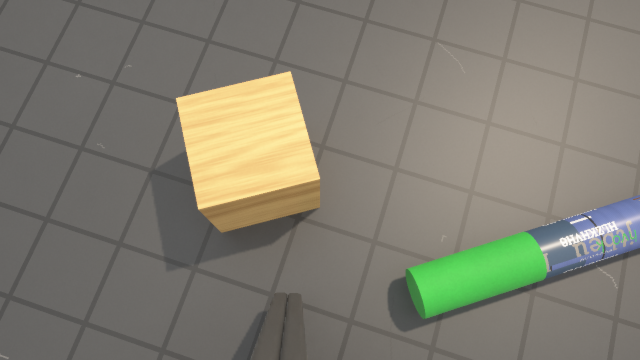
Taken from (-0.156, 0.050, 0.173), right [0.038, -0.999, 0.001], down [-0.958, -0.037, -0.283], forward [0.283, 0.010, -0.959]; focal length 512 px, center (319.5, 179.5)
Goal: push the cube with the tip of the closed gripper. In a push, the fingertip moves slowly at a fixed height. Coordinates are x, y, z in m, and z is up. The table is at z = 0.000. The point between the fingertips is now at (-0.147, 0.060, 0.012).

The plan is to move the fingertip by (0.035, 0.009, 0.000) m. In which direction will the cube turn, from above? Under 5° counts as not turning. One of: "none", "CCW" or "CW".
none

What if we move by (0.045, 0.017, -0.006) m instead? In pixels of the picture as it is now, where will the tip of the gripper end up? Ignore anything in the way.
(247, 163)

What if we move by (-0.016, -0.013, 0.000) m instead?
(328, 355)

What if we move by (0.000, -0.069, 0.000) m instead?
(512, 307)

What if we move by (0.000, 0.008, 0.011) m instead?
(259, 295)
